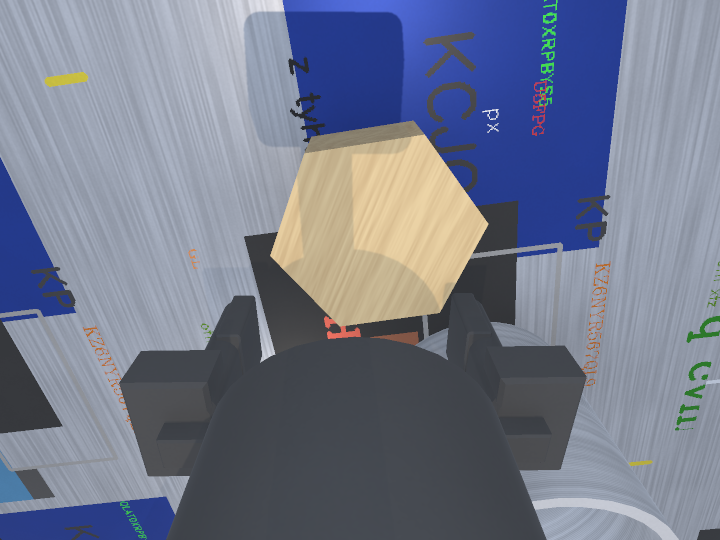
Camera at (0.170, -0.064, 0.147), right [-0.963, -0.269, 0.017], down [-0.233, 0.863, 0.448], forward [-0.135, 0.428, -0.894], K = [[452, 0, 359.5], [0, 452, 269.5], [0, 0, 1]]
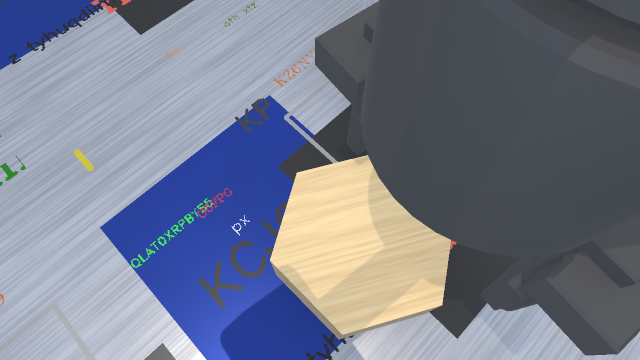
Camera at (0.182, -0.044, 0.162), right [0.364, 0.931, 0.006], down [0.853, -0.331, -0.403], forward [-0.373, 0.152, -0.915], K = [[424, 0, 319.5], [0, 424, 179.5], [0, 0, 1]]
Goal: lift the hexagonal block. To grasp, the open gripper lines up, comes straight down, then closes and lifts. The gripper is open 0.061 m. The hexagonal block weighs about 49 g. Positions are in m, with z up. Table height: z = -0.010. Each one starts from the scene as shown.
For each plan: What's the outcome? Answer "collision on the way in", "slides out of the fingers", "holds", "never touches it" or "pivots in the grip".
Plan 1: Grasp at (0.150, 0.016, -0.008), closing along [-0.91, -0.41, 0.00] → collision on the way in
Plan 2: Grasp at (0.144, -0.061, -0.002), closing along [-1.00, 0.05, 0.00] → never touches it
